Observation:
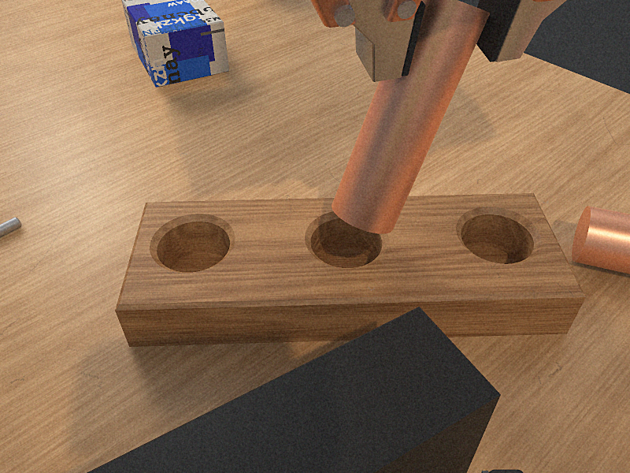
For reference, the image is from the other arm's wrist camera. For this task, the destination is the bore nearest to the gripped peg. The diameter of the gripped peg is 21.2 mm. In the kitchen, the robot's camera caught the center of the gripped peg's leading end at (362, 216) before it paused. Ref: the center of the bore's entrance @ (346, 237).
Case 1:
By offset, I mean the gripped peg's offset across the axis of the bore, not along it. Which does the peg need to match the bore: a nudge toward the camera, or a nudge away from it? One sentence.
It needs a nudge away from the camera.
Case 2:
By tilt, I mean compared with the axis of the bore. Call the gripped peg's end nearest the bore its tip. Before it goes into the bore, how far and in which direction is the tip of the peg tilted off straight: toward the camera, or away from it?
18° toward the camera
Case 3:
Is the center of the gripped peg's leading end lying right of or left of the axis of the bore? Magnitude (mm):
Right, 4.8 mm
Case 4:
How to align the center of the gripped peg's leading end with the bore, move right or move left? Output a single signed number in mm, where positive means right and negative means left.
-4.8
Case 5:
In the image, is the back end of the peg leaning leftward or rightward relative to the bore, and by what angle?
Rightward, 17°
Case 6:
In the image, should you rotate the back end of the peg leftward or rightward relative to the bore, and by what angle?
Leftward, 17°
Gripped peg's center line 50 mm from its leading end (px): (425, 64)
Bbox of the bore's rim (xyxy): [310, 213, 382, 263]
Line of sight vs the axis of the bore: 46°
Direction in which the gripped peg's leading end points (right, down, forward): [-0.32, 0.84, 0.43]
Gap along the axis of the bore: 13.4 mm
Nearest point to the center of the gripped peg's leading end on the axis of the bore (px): (348, 208)
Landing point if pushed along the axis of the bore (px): (360, 245)
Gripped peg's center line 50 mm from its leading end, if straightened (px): (373, 72)
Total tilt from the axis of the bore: 25°
